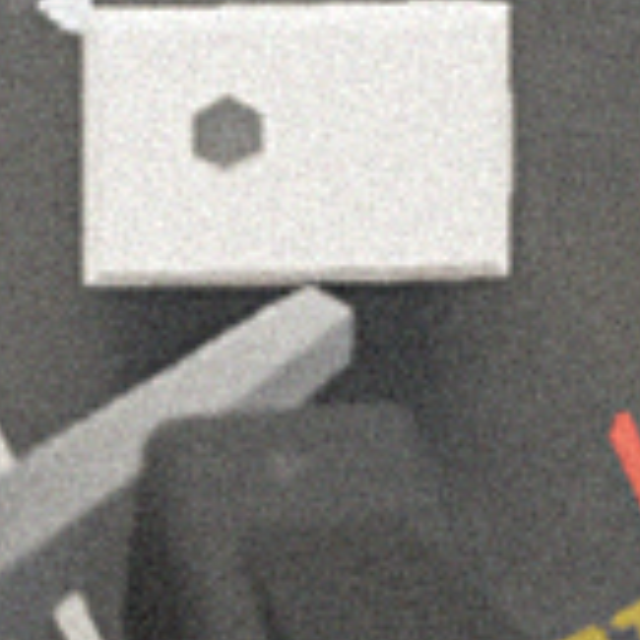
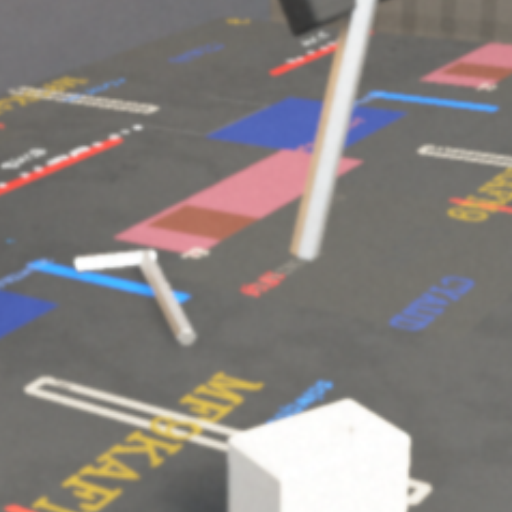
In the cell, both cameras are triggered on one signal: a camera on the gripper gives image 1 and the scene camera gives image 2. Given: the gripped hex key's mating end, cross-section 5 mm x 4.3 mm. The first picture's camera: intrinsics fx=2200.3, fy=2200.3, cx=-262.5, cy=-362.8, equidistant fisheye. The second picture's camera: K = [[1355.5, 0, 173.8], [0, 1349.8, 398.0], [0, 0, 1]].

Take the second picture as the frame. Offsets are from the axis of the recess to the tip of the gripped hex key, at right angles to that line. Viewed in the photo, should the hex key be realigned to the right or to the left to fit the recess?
Right
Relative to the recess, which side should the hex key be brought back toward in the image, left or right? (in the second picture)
Right
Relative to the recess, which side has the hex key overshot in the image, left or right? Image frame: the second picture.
Left
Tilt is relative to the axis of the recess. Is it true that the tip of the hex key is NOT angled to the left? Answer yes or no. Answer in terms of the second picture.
no
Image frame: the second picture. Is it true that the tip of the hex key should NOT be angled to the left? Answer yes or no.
yes
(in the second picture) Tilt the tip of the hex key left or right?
Right
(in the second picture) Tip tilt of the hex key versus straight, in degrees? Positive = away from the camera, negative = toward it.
-8°
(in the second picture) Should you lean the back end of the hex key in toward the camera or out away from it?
toward
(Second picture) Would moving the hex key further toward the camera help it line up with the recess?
Yes
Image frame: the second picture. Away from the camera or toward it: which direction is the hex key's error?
Away from the camera.
